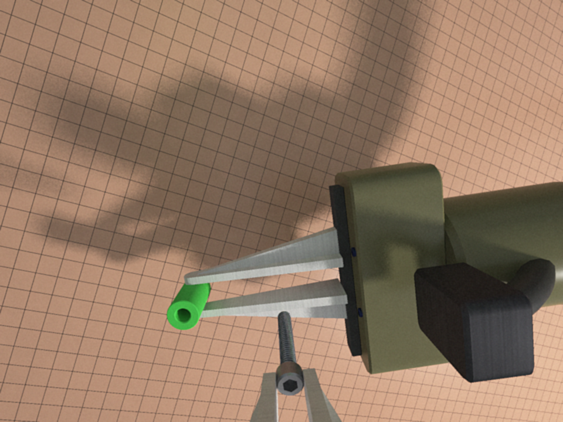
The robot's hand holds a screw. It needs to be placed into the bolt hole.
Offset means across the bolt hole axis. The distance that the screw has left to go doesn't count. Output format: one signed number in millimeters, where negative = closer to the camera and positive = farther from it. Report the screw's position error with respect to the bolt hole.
-19.6
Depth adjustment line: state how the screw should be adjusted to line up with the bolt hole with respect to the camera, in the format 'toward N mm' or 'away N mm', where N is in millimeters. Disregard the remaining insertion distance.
away 19.6 mm
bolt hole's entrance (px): (182, 315)
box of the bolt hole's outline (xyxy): [175, 308, 190, 322]
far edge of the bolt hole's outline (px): (181, 322)
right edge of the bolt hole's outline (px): (190, 317)
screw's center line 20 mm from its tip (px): (286, 346)
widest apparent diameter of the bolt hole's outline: 15 px
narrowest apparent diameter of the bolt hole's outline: 14 px
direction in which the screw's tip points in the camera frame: [-0.04, -0.26, 0.96]
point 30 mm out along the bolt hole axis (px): (162, 353)
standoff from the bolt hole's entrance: 17.0 mm
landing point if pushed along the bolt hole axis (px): (282, 299)
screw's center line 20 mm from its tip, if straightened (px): (286, 343)
